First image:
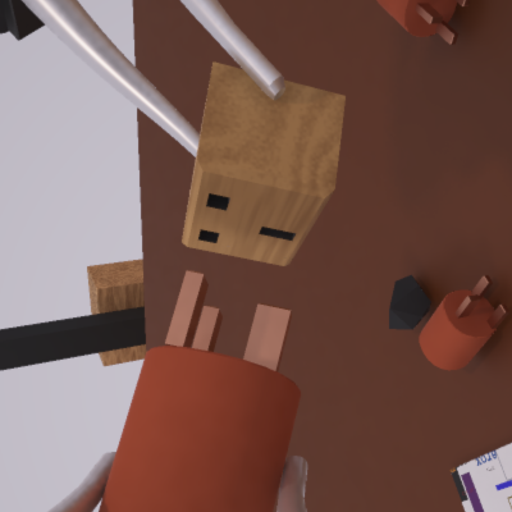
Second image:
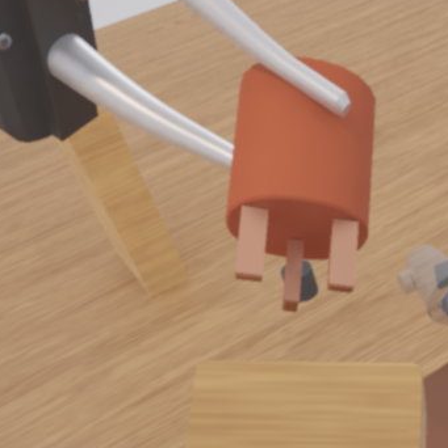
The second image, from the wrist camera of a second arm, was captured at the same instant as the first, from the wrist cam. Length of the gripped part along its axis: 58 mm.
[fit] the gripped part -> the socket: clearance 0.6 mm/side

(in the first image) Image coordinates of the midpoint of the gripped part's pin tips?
(245, 301)

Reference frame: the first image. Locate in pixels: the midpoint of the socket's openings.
(249, 227)

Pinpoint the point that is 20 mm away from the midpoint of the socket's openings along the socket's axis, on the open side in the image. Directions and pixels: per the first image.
(238, 300)

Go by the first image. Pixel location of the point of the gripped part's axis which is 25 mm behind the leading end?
(218, 401)

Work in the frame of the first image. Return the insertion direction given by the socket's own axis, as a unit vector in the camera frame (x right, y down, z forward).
[0.11, -0.97, 0.24]

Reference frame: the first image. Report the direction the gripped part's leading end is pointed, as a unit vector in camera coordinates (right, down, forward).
[0.22, -0.94, 0.25]

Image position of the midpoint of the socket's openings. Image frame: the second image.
(328, 385)

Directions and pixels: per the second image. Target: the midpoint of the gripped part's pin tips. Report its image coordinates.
(292, 297)

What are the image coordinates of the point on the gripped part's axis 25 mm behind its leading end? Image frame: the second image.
(299, 208)

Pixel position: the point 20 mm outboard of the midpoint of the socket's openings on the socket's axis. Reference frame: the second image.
(334, 310)

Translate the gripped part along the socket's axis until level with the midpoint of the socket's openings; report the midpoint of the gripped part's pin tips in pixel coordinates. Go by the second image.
(283, 385)

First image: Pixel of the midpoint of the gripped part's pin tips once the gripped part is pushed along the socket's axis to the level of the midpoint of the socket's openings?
(258, 210)

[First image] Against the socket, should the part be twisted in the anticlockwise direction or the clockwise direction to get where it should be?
clockwise

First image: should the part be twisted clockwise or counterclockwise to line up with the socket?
clockwise

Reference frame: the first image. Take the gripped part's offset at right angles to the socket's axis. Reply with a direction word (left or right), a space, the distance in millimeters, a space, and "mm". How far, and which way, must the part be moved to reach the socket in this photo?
left 2 mm

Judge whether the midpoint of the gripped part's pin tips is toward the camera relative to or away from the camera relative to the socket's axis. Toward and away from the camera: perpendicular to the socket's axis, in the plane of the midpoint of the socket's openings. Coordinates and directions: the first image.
toward

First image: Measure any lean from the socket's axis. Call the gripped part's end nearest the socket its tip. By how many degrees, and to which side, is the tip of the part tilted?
7° to the right

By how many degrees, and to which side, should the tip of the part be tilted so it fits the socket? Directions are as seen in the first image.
7° to the left

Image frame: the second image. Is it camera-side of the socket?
No.

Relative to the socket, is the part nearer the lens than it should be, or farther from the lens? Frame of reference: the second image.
Farther
